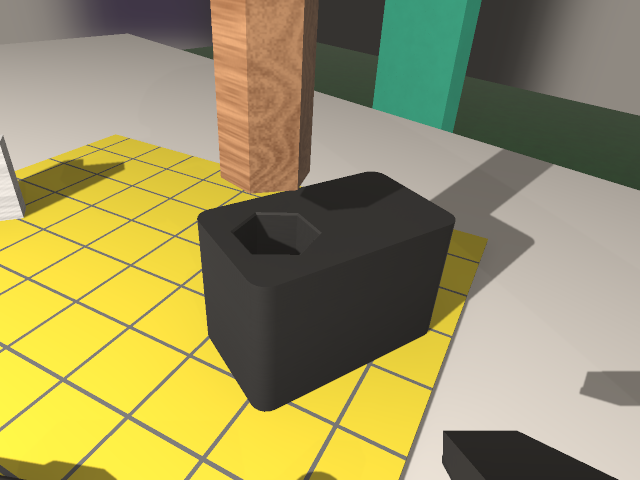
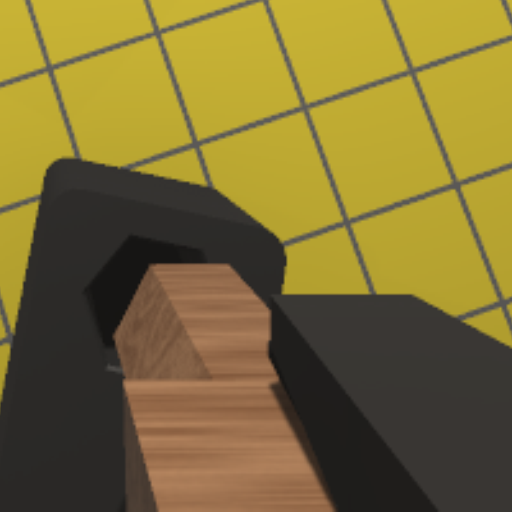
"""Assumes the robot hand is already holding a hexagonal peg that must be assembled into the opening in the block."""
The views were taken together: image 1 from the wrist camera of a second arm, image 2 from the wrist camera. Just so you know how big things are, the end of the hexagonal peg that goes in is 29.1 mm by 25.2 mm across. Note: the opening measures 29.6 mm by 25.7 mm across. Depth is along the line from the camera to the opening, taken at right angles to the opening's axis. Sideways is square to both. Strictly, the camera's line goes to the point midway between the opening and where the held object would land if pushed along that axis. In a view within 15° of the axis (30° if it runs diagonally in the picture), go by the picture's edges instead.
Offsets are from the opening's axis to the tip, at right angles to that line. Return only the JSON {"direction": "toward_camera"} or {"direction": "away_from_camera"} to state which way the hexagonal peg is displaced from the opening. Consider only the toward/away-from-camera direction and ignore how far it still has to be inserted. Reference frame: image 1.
{"direction": "away_from_camera"}

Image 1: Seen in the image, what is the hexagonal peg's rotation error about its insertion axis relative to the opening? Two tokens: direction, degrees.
anticlockwise 12

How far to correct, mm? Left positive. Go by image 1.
-3 mm
